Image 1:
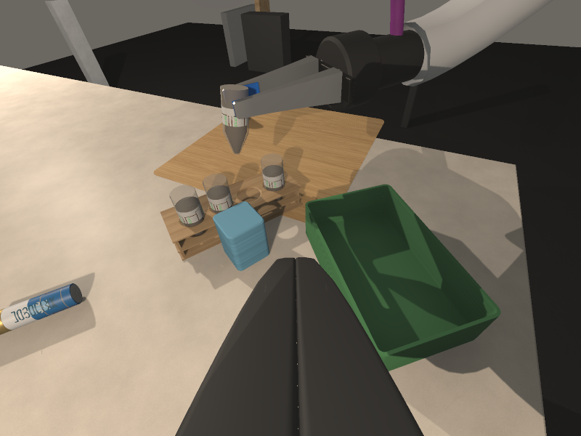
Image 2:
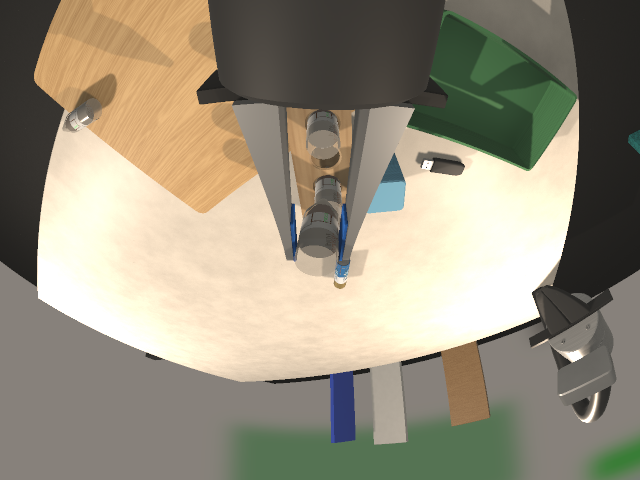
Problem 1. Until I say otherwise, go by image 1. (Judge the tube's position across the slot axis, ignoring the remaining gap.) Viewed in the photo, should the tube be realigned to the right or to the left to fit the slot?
Right
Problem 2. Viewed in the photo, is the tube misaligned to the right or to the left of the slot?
Left
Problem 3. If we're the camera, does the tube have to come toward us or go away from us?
toward us
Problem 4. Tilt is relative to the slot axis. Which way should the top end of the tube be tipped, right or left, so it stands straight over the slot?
It should be tipped left.
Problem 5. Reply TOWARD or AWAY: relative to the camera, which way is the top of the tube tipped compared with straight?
AWAY
